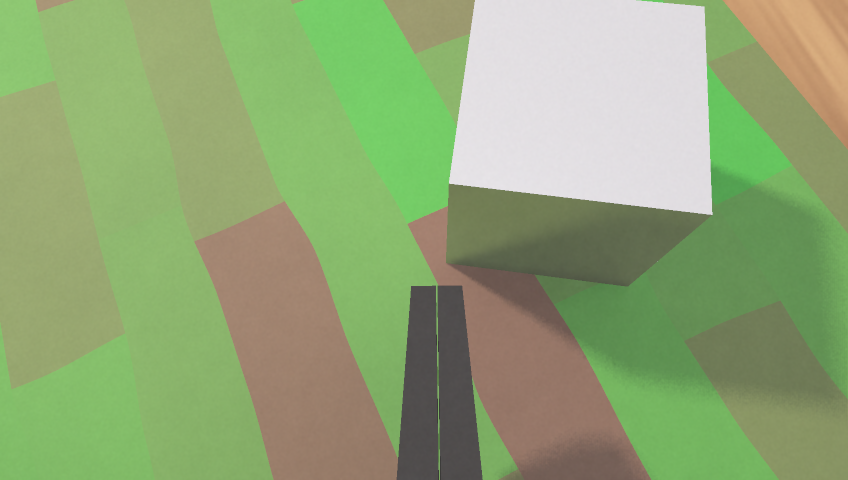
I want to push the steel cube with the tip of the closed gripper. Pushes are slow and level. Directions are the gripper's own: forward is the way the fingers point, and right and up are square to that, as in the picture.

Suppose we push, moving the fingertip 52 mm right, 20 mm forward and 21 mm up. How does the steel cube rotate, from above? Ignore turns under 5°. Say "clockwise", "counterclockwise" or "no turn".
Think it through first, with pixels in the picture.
The push goes from (437, 349) to (724, 181).
In the picture, it goes mostly right.
The center of mass is at (559, 150). Projected to the push's height, it's at (565, 135).
The push's line passes below the center of mass.
Pushing right, below the center of mass, turns it counterclockwise.
Answer: counterclockwise

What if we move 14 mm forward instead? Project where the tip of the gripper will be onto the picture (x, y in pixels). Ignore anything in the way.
(436, 306)

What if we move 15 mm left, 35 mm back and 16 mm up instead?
(280, 418)

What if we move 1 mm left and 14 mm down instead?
(431, 417)

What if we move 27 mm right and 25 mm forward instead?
(570, 275)

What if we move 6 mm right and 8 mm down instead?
(475, 389)

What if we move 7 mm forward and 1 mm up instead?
(437, 324)

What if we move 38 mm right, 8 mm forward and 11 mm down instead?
(645, 373)
